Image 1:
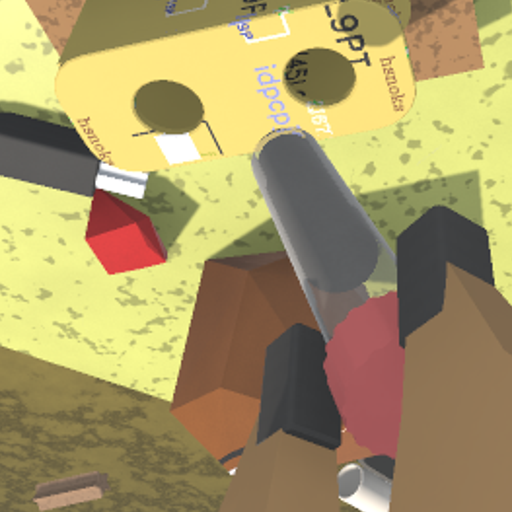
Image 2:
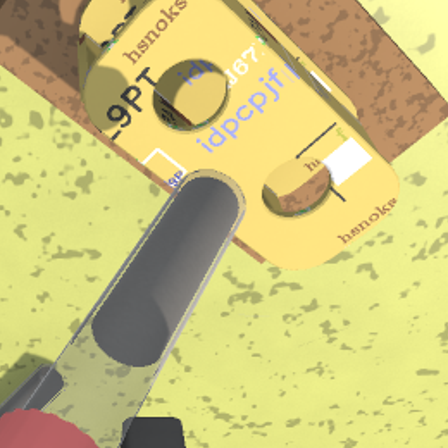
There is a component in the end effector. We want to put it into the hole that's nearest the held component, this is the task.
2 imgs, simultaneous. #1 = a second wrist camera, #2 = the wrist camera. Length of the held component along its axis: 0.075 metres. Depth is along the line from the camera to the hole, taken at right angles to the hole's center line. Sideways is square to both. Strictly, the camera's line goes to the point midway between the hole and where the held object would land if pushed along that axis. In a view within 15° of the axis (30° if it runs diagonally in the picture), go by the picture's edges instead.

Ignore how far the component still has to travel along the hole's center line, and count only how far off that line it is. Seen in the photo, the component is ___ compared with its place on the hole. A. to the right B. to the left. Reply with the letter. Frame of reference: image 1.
B
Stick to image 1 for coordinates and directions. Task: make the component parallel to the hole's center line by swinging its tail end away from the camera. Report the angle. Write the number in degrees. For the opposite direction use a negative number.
23
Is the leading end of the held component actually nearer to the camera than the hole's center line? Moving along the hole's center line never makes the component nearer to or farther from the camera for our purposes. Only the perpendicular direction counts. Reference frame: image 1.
Yes
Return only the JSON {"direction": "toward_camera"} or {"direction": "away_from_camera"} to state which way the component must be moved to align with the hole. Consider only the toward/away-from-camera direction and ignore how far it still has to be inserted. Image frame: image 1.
{"direction": "away_from_camera"}
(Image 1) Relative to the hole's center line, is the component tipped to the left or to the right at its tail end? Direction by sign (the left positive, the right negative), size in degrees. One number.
-14
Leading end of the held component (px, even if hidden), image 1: (286,159)
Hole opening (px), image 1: (320,79)
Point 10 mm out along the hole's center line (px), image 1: (318,108)
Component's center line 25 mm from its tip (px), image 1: (315,212)
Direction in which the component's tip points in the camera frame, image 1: [-0.28, -0.40, 0.87]
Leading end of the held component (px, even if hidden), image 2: (210,200)
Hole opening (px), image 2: (190,97)
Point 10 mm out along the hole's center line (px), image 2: (196,120)
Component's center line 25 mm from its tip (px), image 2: (164,276)
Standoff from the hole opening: 29.2 mm
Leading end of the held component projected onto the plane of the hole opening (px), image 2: (189,123)
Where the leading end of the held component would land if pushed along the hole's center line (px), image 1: (295,67)
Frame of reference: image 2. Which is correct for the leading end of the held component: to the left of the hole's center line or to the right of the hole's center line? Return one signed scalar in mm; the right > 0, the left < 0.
-1.5
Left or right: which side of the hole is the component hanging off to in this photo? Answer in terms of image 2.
left
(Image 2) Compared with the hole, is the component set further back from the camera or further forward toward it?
Further back
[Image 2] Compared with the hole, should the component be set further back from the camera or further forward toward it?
Further forward
